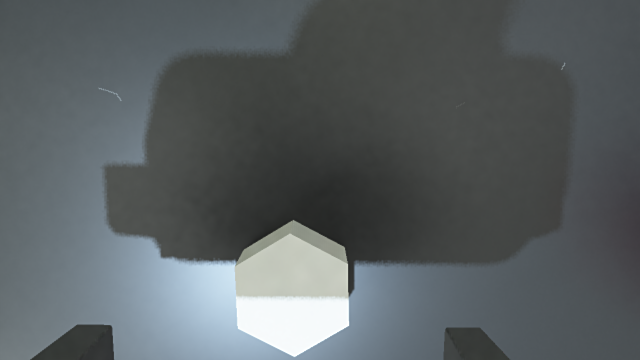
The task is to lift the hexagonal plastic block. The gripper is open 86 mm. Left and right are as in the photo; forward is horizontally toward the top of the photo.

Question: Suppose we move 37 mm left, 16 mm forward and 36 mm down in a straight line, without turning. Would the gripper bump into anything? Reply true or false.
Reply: true
